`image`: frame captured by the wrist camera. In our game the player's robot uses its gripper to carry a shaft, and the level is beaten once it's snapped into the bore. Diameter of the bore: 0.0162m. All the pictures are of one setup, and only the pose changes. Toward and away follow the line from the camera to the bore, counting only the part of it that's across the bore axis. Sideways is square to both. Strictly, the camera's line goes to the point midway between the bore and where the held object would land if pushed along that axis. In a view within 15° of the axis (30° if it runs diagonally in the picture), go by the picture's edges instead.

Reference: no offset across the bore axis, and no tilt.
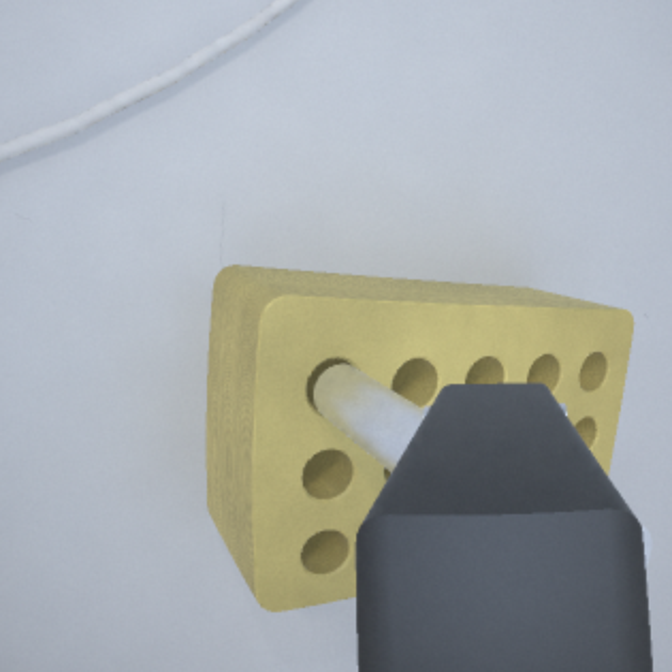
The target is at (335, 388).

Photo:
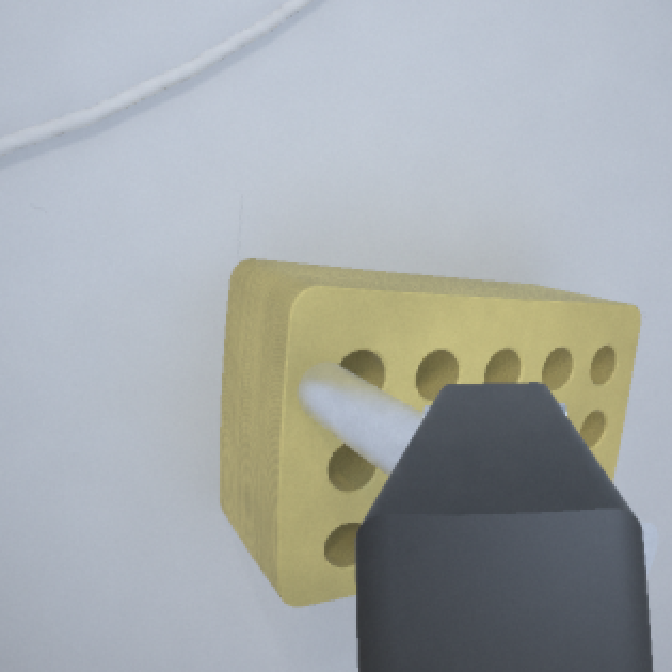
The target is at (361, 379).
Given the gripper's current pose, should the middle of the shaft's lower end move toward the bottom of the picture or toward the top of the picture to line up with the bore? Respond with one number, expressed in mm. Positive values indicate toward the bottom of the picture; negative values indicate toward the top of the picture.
-8.3
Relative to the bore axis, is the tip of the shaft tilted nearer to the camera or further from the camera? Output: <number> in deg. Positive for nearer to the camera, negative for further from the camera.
+2.7
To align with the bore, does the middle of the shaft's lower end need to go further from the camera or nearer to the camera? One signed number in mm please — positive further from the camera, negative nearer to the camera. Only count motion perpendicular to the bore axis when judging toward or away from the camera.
+8.9
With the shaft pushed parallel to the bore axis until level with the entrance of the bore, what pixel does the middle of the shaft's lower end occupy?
(322, 389)

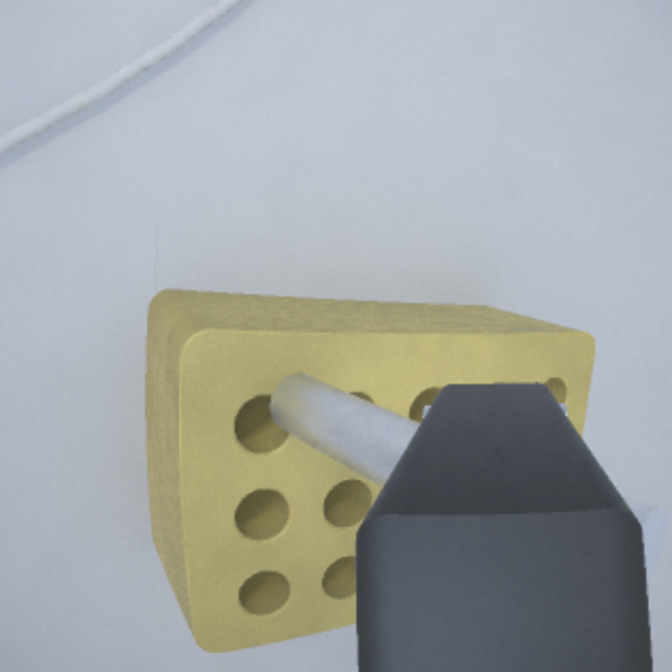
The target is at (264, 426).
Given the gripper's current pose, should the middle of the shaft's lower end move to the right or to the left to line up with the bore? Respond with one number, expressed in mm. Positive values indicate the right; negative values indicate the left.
-8.7
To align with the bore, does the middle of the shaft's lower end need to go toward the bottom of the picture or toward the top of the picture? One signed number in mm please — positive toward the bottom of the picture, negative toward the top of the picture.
+5.6
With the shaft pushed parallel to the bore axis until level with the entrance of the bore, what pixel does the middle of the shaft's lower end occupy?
(292, 399)

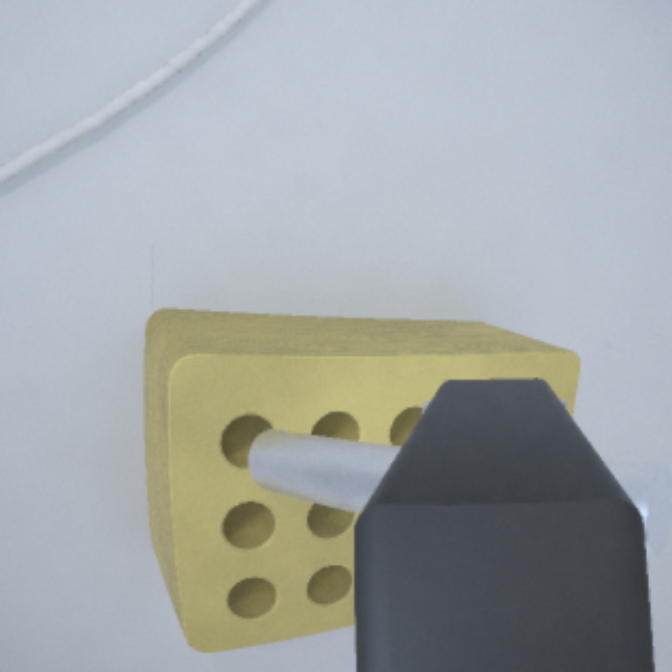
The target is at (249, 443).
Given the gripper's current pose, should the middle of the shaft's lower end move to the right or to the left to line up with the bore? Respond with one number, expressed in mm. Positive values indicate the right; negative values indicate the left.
-1.7
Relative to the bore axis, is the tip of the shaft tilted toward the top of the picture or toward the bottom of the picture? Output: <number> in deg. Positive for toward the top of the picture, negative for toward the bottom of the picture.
-9.8
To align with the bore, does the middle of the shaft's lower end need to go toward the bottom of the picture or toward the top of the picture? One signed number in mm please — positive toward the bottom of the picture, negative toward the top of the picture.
+1.8
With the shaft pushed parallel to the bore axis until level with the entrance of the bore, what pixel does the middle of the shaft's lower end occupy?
(254, 436)

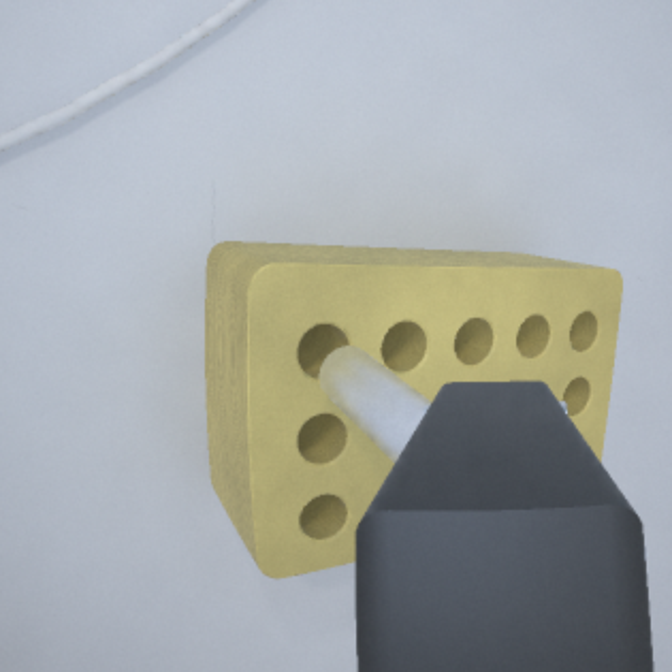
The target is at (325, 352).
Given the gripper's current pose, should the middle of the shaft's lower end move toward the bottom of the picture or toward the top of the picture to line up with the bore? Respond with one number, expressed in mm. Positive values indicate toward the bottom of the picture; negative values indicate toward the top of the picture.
-1.5
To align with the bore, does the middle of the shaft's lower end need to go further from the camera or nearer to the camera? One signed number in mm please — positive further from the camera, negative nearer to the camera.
-3.1
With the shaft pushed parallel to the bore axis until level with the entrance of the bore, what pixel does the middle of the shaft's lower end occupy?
(330, 362)
